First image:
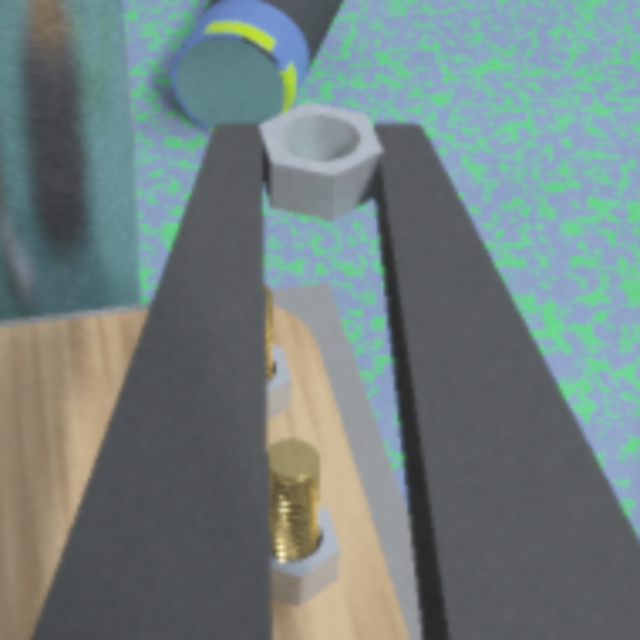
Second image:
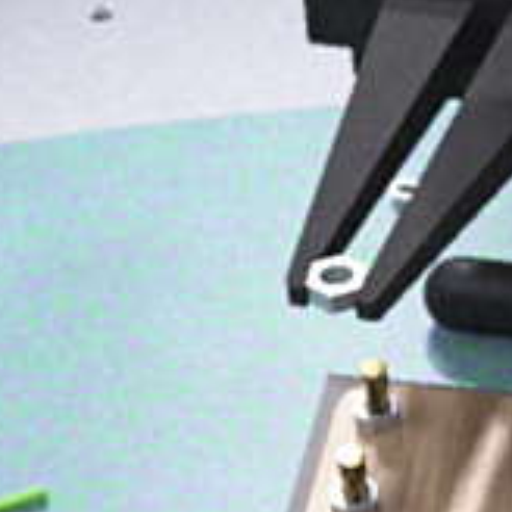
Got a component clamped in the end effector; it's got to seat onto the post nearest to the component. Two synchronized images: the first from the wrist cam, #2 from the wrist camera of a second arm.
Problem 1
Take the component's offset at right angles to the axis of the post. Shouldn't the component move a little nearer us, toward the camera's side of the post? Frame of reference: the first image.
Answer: No
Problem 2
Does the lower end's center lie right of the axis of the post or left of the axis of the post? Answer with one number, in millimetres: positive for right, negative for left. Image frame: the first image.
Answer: 1.7
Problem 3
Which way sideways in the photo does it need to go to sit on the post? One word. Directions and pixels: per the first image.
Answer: left
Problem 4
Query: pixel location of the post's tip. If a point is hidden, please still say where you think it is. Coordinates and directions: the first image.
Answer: (292, 458)
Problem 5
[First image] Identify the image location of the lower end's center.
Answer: (318, 185)
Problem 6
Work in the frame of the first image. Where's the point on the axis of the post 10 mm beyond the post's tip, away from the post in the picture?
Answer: (294, 387)
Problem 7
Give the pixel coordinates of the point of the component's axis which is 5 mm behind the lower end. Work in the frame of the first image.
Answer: (320, 138)
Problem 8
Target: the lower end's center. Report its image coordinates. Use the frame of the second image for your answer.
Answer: (338, 296)
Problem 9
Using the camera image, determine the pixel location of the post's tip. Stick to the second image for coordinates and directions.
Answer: (350, 454)
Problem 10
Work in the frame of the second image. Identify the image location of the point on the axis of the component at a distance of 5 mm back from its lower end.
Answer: (336, 275)
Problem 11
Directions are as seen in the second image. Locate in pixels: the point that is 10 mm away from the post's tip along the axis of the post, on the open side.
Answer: (347, 421)
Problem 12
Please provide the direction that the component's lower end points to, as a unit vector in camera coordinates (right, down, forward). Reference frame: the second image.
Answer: [0.06, 0.64, 0.77]
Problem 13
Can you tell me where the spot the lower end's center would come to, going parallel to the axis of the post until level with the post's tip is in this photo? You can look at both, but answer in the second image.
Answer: (351, 438)
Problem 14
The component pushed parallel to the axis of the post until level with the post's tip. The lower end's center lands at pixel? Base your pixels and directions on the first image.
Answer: (308, 490)
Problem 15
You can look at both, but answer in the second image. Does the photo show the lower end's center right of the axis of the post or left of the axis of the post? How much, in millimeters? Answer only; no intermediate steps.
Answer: 0.5 mm right
